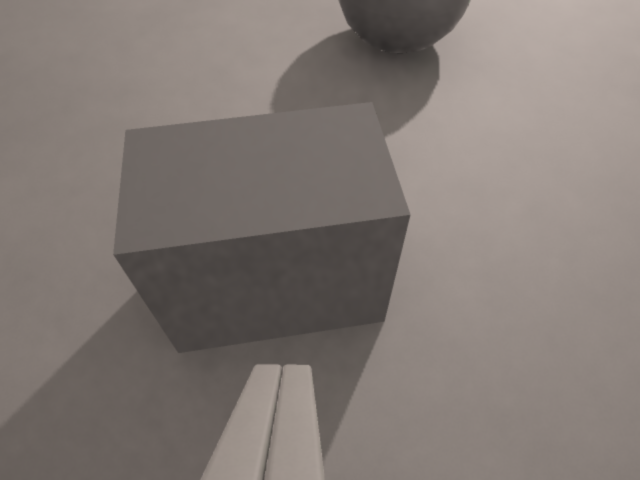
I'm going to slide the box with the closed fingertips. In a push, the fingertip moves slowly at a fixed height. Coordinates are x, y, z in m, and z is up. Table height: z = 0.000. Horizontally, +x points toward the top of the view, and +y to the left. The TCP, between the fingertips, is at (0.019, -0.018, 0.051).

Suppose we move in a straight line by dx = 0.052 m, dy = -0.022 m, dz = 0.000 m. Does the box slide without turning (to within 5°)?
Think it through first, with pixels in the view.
The push goes from (283, 387) to (362, 219).
In the view, it goes mostly up.
The center of mass is at (268, 235). Projected to the push's height, it's at (263, 203).
The push's line passes right of the center of mass.
Pushing up, right of the center of mass, turns it counterclockwise.
Answer: No.
